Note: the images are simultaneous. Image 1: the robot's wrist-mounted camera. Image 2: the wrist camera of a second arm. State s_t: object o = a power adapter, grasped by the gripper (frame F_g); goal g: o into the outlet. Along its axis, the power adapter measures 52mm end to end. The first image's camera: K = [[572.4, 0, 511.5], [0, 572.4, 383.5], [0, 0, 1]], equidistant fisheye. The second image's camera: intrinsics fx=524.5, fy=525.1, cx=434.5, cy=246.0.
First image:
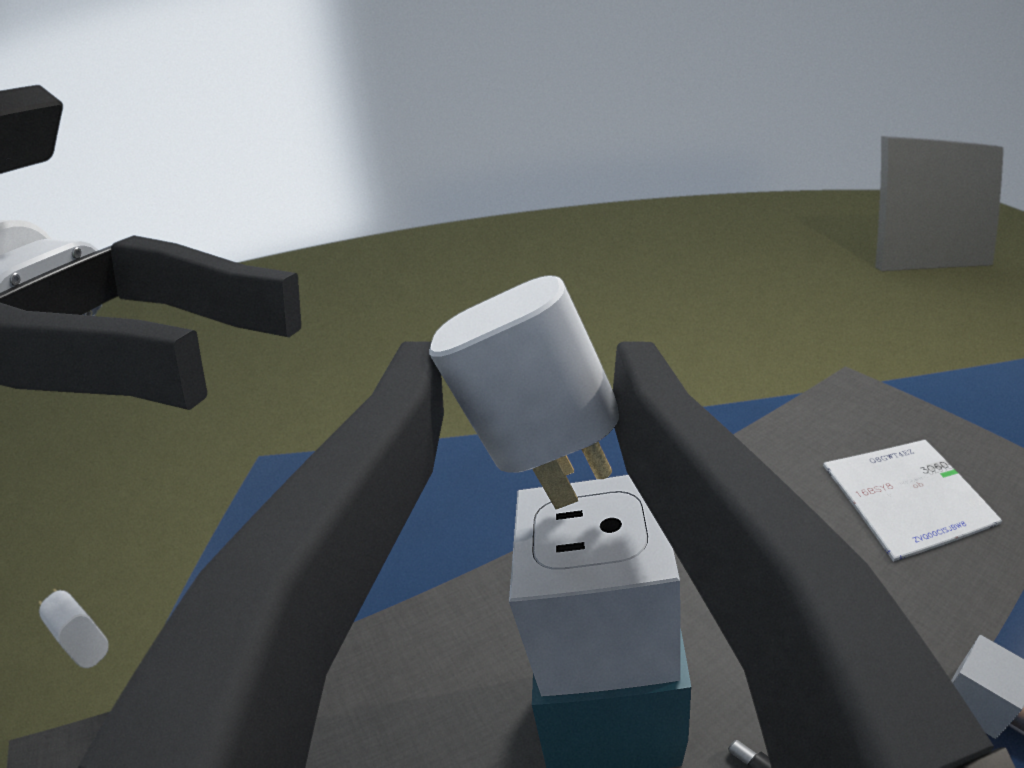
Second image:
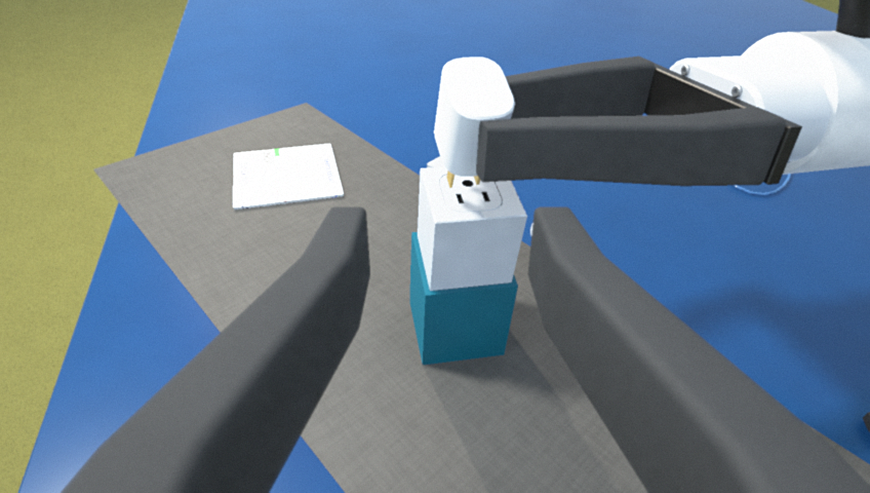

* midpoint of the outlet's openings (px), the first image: [588, 528]
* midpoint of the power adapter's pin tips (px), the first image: [583, 482]
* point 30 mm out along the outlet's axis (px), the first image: [572, 435]
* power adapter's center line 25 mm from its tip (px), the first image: [544, 408]
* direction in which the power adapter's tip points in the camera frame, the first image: [0.44, 0.80, 0.40]
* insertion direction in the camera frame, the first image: [0.21, 0.87, 0.45]
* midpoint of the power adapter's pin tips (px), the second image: [460, 173]
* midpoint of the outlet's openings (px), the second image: [470, 190]
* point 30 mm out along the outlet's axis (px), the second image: [477, 137]
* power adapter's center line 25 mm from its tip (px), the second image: [467, 135]
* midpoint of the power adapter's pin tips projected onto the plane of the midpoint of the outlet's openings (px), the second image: [458, 191]
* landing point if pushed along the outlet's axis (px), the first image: [588, 513]
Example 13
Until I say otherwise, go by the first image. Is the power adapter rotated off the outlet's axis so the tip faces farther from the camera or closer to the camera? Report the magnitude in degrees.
1.2° closer
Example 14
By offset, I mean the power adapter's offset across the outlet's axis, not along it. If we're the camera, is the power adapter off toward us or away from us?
away from us
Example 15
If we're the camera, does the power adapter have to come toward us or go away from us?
toward us
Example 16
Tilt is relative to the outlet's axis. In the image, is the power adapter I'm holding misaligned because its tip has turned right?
Yes
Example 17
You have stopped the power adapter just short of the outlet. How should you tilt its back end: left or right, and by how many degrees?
Right, 14.1°
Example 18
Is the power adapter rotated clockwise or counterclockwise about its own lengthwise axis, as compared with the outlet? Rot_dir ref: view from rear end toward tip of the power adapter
counterclockwise
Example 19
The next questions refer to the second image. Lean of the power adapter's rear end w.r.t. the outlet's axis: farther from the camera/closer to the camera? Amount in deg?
13.6° closer
